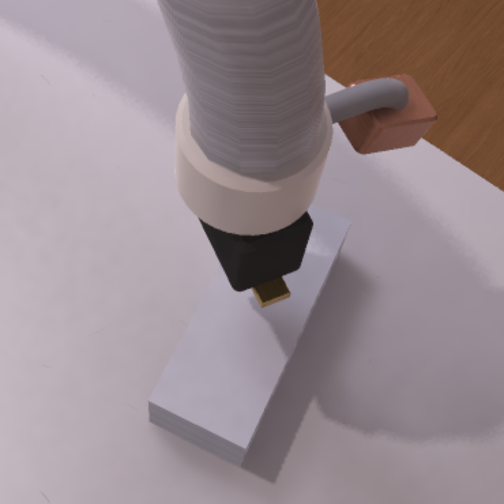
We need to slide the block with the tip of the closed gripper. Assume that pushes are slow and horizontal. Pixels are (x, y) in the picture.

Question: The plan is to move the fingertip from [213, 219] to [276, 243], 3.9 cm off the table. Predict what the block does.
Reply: It slides, and turns clockwise by about 20° (seen from above).
